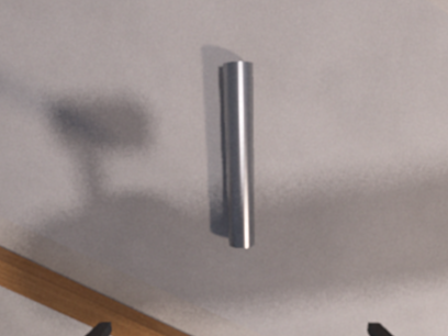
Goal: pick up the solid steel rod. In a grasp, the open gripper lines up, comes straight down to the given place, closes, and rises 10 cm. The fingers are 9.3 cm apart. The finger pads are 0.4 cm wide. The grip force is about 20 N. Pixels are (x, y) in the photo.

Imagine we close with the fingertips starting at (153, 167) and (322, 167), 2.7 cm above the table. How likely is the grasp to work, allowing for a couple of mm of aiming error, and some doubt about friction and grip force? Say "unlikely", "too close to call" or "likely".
unlikely
